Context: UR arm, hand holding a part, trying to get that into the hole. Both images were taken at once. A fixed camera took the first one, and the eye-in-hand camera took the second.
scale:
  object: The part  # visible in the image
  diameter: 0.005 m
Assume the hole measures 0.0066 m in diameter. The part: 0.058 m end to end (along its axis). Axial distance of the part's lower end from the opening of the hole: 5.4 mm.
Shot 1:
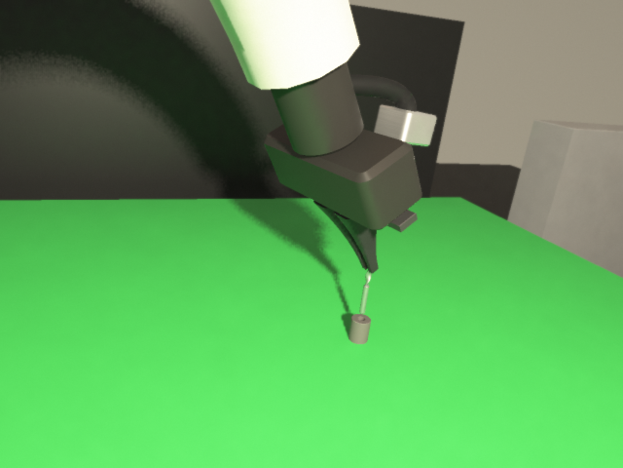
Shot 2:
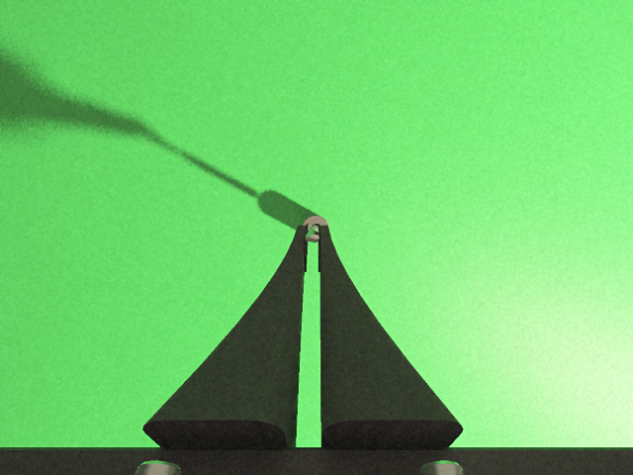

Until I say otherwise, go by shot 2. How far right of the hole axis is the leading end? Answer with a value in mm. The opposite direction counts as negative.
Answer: -0.8
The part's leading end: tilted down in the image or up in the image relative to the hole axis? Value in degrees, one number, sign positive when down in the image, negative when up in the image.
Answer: 0
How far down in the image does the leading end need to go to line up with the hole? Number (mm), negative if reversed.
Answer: 0.3
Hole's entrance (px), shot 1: (361, 318)
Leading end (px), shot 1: (361, 312)
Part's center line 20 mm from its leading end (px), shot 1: (365, 292)
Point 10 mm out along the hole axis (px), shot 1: (363, 308)
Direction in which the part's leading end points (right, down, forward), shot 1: [-0.11, 0.93, 0.36]
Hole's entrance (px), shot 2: (315, 229)
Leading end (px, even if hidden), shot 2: (314, 229)
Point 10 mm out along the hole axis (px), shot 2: (315, 230)
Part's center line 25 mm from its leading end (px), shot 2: (313, 231)
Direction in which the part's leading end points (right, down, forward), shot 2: [0.00, -0.10, 1.00]
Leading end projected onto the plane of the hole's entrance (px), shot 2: (314, 228)
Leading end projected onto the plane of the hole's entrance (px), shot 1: (361, 318)
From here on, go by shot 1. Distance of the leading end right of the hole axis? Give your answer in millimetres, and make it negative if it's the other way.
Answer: -0.4
